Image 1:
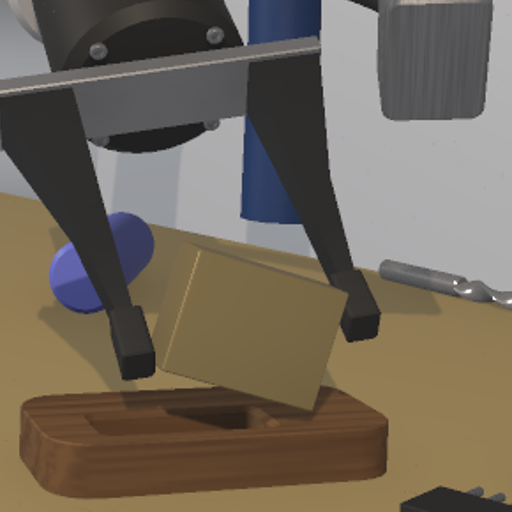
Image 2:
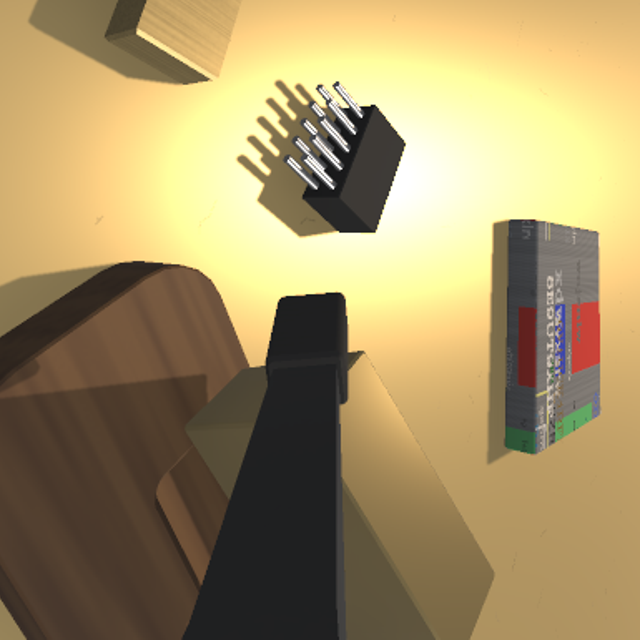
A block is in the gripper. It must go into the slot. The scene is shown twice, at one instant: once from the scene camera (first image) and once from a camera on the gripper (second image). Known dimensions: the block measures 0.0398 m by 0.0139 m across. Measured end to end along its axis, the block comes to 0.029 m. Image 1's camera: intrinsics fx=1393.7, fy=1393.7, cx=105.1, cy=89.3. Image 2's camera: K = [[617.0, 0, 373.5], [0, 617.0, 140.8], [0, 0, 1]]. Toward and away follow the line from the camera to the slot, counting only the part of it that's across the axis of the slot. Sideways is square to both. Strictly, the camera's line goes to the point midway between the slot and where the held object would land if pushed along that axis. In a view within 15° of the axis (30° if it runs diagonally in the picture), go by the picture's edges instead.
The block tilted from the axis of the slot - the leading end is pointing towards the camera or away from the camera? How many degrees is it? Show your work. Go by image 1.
If it were straight, the block would be seen about 76° from end-on
It's seen about 82° from end-on
Its rear end leans 82 - 76 = 6° away from the camera, so its leading end points towards the camera
=> towards, 6°
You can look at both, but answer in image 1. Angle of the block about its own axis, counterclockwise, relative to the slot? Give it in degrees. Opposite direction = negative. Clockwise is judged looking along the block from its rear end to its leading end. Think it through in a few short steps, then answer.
Across its leading end, its midline runs from (152, 363) to (301, 404)
Matched to the slot, that would run from (153, 364) to (300, 404)
So it's rolled about 1° clockwise
=> -1
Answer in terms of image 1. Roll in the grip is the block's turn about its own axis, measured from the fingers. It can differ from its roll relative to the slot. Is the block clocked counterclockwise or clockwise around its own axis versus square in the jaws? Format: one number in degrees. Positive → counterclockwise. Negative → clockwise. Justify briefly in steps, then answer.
Across its leading end, its midline runs from (152, 363) to (301, 404)
Square in the fingers, that would run from (150, 361) to (304, 407)
So it's rolled about 7° counterclockwise
=> 7
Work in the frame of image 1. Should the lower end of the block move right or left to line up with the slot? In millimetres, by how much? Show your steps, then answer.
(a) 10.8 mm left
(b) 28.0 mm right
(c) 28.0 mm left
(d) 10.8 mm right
Leading end at (228, 384), slot at (181, 420)
Gap along the axis ≈ 9.3 mm
Pushed straight in, it lands at (227, 422)
Its miss has a component of 45.4 px right
Scale that way ≈ 4.19 px/mm
Offset = 45.4 / 4.19 = 10.8 mm
=> a
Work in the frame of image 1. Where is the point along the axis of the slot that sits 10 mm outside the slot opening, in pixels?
(183, 378)
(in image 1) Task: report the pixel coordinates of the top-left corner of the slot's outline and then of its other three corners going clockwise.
(87, 415), (251, 406), (277, 425), (106, 434)
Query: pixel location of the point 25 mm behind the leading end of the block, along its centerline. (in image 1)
(259, 284)
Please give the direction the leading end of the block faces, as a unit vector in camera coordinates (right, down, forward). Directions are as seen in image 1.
[-0.30, 0.95, -0.03]
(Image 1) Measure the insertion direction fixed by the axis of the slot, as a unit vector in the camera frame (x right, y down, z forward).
[-0.03, 1.00, 0.04]
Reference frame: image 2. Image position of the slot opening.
(241, 543)
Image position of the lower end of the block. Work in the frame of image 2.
(276, 495)
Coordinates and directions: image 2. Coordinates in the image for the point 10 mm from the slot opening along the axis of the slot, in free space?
(283, 563)
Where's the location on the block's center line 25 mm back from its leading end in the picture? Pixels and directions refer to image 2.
(385, 502)
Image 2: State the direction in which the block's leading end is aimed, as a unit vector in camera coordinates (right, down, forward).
[-0.71, 0.32, 0.63]
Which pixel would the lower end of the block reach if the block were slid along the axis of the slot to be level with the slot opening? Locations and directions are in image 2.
(238, 480)
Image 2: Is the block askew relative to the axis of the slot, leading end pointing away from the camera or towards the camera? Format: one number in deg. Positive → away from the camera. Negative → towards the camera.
15
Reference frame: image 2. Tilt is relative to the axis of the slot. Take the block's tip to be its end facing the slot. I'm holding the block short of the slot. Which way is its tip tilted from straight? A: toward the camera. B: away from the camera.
B
